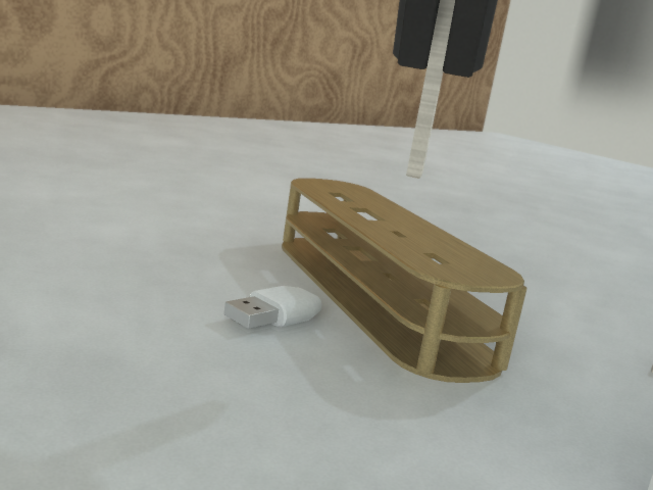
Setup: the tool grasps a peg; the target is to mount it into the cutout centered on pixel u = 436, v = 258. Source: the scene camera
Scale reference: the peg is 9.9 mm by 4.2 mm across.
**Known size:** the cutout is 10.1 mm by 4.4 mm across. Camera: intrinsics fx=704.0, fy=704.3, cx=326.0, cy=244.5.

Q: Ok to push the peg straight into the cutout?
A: No. Turn the peg 33.2° counterclockwise, as seen from its top. Move the peg 11.1 mm right and 8.0 mm farther from the camera. Then slide it straight in.
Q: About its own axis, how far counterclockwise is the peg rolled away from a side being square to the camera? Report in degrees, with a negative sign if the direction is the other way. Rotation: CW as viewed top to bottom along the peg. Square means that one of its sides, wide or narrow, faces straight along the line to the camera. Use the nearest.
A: -2.7
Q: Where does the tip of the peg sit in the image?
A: x=414, y=175
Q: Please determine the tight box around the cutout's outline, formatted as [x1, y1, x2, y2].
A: [422, 253, 451, 264]
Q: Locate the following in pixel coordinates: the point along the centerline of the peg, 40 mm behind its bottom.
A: x=442, y=31
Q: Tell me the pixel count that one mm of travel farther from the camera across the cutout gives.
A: 0.9
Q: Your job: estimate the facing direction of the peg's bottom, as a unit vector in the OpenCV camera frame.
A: [-0.16, 0.95, 0.25]
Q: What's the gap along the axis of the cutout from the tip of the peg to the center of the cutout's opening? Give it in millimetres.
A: 25.0 mm
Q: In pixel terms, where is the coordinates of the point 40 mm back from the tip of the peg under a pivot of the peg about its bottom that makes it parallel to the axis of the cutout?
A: x=442, y=31
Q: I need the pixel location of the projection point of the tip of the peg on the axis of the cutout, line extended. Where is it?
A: x=453, y=178
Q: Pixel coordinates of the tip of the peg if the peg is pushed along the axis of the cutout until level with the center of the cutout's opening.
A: x=398, y=258
